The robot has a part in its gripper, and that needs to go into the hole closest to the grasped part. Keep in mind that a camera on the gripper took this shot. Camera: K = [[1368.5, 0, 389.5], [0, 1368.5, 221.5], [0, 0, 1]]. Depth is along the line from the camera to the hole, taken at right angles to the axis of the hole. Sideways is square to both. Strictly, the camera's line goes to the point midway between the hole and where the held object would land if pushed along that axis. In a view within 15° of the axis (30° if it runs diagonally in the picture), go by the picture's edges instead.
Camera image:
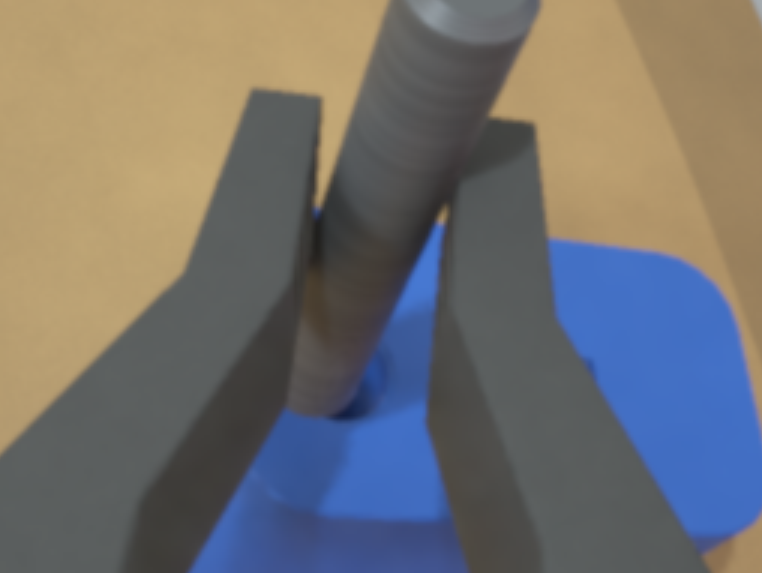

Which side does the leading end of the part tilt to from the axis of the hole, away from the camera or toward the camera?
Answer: away

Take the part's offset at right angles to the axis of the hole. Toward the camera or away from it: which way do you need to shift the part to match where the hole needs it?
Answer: Away

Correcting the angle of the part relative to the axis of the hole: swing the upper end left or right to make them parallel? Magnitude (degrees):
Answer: right, 5°

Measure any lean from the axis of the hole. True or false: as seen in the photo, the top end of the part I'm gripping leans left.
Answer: True

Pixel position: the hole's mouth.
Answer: (339, 367)

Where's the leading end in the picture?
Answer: (310, 379)

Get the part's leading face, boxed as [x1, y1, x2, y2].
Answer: [276, 347, 344, 411]

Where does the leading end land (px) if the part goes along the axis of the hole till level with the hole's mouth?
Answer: (292, 405)

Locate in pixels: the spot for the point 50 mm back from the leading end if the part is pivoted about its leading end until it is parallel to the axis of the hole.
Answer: (499, 109)

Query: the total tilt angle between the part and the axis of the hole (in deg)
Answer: 8°
